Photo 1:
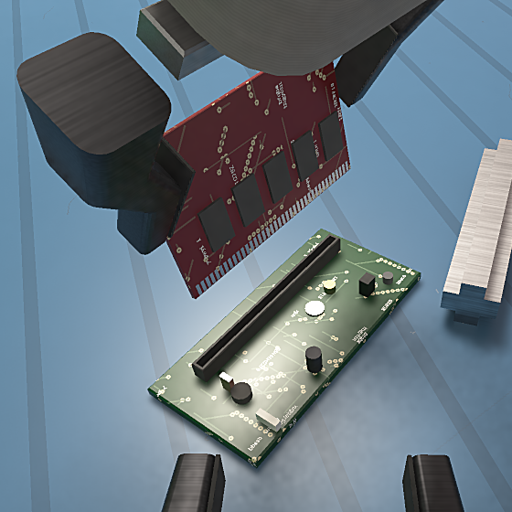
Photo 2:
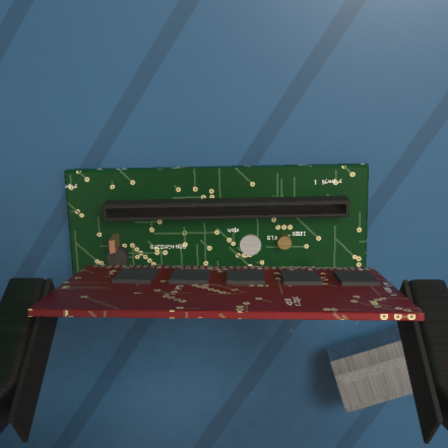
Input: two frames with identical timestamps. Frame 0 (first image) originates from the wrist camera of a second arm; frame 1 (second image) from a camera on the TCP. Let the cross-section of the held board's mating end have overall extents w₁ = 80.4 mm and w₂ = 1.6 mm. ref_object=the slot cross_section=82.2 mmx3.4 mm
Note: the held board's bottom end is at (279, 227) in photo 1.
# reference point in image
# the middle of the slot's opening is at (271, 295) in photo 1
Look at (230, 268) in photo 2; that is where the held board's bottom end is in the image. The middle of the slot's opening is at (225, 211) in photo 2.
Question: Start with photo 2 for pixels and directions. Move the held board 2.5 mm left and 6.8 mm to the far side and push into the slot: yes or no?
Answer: No. That move goes the wrong way. Swing the held board's rear end 10° to the far side, pivoting on its leading end. Shift the held board 2.5 mm left and 6.8 mm to the near side. Then guide it straight in.
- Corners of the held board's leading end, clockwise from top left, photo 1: (196, 294), (344, 170), (348, 171), (200, 296)
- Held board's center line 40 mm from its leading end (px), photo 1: (245, 112)
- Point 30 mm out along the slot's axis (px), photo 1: (261, 236)
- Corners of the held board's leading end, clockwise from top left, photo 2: (95, 264), (366, 267), (365, 272), (95, 270)
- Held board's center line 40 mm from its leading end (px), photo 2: (226, 305)
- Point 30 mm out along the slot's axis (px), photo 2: (223, 238)
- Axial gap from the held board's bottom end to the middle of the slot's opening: 35.7 mm
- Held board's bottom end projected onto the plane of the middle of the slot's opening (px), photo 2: (231, 230)
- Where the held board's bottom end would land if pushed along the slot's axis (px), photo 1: (288, 299)
